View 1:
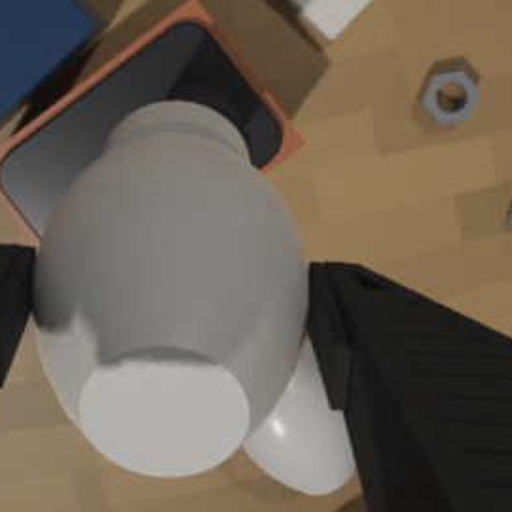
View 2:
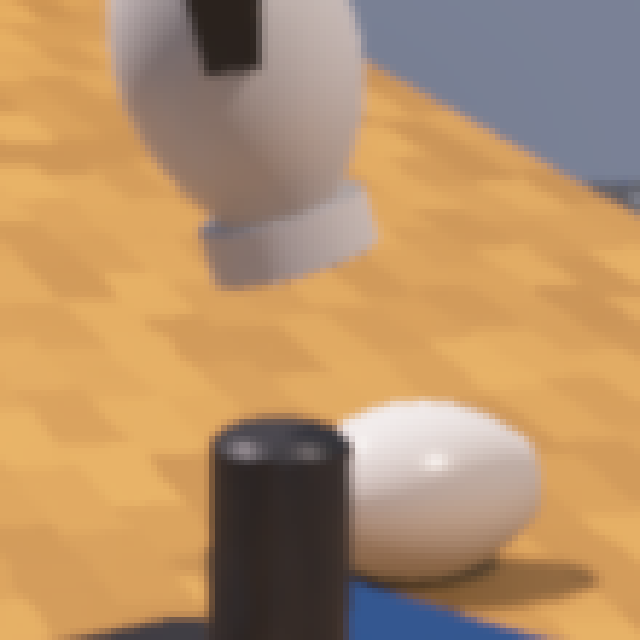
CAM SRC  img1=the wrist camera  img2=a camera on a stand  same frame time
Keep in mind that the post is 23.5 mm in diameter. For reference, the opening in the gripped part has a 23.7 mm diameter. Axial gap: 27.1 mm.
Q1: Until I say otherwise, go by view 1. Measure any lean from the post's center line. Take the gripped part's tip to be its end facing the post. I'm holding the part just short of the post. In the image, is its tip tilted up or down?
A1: Up
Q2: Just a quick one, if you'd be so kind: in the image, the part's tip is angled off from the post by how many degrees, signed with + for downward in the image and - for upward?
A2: -16.5°
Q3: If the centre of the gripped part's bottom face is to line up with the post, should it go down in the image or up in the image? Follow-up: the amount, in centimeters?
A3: 0.20 cm down
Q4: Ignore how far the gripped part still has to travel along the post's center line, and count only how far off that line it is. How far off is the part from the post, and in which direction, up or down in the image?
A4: 2.0 mm up
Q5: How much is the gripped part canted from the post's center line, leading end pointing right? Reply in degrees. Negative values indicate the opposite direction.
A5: 0.6
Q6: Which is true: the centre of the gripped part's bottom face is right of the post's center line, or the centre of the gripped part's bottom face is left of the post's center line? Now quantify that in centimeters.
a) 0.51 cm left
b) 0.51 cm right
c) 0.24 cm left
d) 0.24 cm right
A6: a
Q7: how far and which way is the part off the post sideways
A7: 5.1 mm left
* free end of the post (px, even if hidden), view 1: [199, 154]
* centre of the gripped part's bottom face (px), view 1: [175, 168]
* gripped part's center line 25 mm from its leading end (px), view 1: [172, 241]
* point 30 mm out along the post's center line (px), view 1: [202, 182]
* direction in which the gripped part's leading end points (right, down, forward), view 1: [0.06, -0.39, 0.92]
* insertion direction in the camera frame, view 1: [0.05, -0.11, 0.99]
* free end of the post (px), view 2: [281, 431]
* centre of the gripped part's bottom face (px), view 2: [295, 261]
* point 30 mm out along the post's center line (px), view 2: [284, 250]
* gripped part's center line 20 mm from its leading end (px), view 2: [262, 145]
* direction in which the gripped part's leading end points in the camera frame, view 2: [0.25, 0.93, 0.26]
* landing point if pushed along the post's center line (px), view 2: [293, 423]
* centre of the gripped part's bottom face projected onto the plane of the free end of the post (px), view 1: [176, 145]
